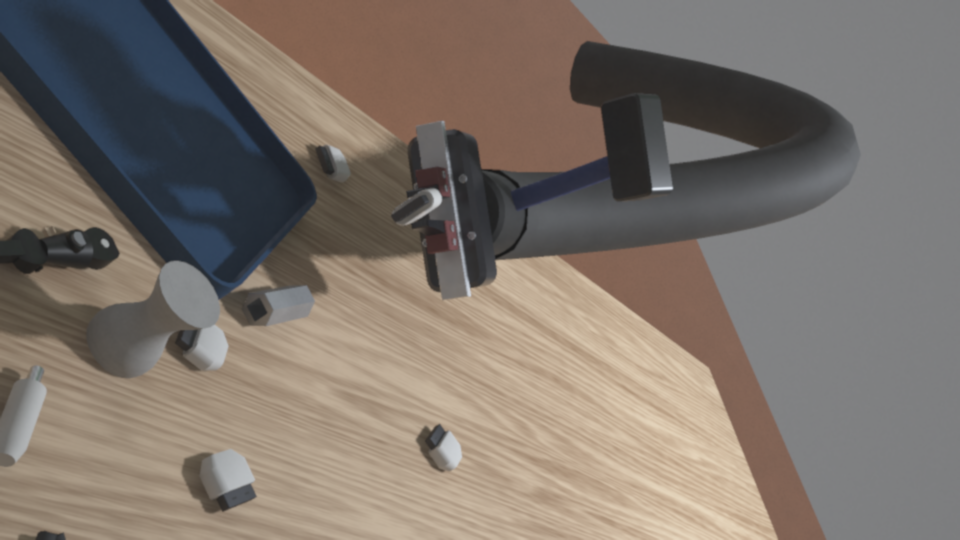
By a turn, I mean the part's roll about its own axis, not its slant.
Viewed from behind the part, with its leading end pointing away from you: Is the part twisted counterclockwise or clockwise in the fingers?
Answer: clockwise
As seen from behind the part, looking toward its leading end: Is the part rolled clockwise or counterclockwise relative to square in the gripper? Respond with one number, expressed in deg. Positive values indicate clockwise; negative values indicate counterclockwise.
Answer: +21
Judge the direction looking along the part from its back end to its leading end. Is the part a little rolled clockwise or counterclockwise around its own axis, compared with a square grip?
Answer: clockwise
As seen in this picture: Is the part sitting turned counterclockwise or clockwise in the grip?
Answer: counterclockwise
